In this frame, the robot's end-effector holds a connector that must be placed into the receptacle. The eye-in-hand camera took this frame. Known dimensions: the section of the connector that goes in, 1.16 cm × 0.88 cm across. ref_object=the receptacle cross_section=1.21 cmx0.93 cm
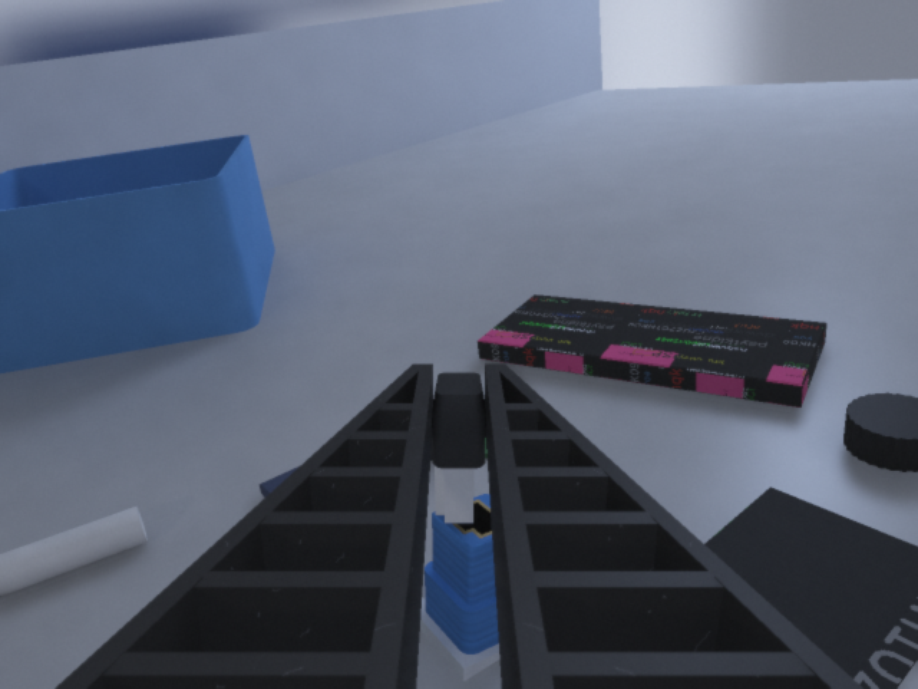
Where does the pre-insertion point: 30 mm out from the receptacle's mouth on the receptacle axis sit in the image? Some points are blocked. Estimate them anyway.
(480, 402)

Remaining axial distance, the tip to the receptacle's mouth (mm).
3 mm

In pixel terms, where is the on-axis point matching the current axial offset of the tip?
(479, 506)

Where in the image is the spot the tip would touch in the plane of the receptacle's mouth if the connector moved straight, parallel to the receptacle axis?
(459, 521)

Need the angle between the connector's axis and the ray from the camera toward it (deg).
58°

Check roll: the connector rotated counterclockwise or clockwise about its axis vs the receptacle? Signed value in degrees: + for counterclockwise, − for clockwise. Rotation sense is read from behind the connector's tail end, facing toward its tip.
-33

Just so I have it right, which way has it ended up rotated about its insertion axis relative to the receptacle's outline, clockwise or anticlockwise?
Clockwise

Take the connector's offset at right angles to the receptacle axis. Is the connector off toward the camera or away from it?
toward

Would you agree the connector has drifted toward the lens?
Yes

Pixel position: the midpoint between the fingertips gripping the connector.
(459, 388)

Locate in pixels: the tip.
(459, 509)

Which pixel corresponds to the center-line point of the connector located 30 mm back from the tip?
(459, 392)

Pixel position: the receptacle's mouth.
(479, 518)

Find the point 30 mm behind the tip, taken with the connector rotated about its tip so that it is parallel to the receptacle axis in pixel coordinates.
(458, 392)

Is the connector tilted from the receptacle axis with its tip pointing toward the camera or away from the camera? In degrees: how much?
0°

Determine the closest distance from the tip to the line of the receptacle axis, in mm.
5 mm
